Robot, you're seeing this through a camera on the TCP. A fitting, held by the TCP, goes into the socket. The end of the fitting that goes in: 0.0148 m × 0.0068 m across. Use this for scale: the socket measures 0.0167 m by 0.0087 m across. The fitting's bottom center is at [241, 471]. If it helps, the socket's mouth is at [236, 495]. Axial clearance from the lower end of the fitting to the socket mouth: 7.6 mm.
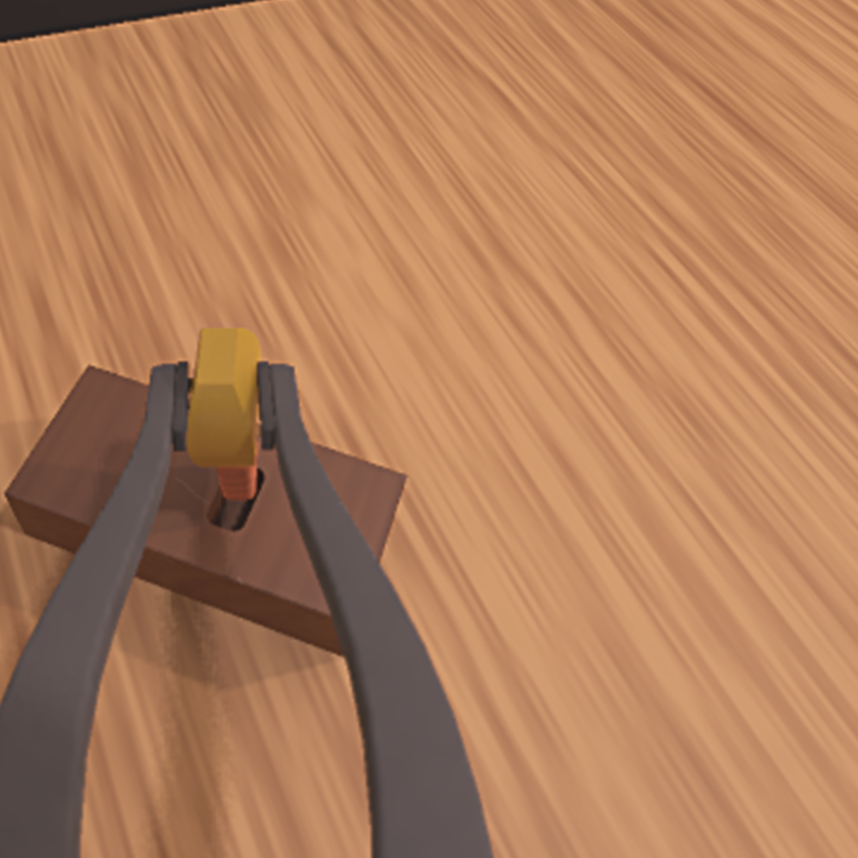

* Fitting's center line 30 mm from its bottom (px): [223, 383]
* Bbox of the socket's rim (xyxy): [203, 459, 268, 535]
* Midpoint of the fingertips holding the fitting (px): [223, 371]
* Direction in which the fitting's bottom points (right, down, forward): [0.06, 0.60, 0.80]
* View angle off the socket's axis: 27°
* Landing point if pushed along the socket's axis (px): [240, 487]

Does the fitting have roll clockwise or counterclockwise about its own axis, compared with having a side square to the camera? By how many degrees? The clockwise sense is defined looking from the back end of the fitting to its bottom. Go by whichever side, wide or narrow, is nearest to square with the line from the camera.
Clockwise, 13°

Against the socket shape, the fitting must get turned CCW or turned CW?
CW

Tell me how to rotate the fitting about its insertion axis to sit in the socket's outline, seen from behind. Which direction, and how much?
Clockwise, 19 degrees

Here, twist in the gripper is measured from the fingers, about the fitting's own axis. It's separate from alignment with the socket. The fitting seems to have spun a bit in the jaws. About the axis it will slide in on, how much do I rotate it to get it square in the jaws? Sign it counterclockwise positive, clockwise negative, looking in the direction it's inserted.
5°

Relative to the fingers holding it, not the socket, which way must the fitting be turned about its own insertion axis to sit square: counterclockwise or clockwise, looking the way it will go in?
Counterclockwise

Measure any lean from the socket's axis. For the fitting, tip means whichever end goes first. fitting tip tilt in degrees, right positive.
7

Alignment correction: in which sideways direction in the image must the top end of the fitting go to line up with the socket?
Right

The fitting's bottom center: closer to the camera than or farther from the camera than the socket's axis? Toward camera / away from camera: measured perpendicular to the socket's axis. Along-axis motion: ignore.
Farther

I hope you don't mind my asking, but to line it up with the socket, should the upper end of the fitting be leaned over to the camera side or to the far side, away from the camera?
Camera side
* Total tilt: 8°
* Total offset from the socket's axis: 2.2 mm
